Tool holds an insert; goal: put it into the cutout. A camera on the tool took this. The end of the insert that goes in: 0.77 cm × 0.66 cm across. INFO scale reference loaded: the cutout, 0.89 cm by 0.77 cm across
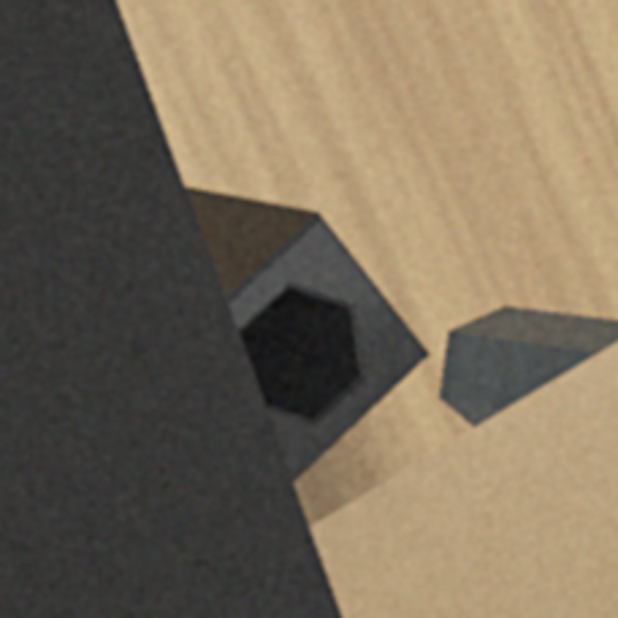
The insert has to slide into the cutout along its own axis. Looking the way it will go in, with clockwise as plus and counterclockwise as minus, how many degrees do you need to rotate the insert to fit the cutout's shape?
-19°
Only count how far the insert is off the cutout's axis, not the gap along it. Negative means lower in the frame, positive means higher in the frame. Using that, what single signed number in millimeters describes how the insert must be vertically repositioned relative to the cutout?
-2 mm
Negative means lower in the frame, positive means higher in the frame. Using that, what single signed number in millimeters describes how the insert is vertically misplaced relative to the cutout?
+2 mm
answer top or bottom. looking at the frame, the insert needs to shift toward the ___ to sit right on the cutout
bottom
